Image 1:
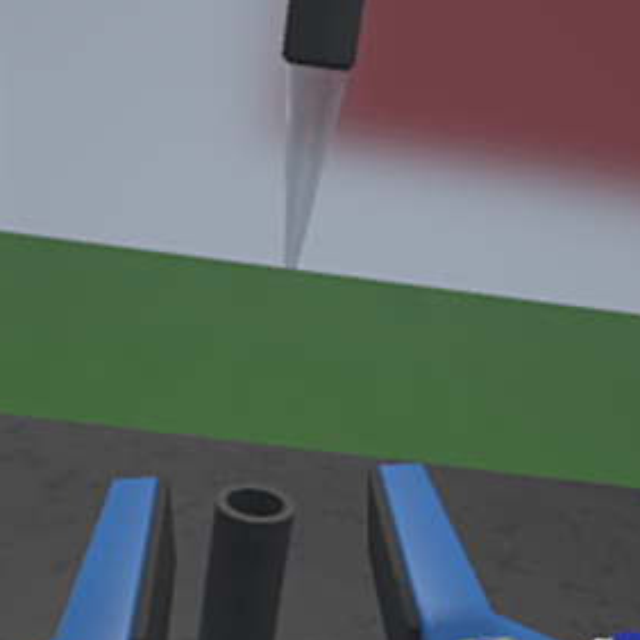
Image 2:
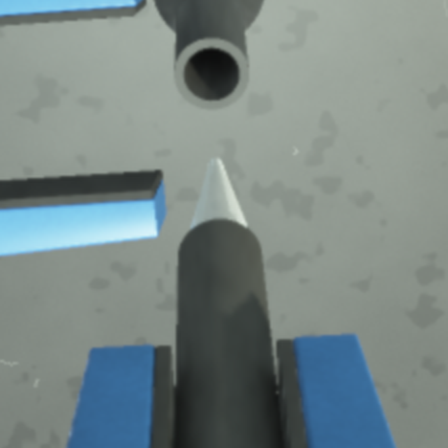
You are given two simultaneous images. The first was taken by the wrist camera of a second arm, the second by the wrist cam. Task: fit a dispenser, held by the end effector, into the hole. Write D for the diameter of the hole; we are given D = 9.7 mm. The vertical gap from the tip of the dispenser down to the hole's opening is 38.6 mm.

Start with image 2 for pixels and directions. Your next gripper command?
It's lined up and straight, so push it straight in.
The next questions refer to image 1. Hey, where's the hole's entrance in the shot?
(255, 502)
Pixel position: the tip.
(289, 270)
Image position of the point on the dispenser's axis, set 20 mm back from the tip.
(308, 134)
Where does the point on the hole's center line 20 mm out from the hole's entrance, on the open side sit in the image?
(271, 386)
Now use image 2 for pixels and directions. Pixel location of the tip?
(215, 163)
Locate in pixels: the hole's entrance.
(211, 74)
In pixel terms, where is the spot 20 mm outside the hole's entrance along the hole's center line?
(213, 116)
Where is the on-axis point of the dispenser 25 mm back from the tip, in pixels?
(219, 238)
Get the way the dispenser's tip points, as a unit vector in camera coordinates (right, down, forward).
[-0.05, -0.36, 0.93]
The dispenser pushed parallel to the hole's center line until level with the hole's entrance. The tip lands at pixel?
(212, 75)
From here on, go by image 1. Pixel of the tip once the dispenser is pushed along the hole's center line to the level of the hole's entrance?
(256, 502)
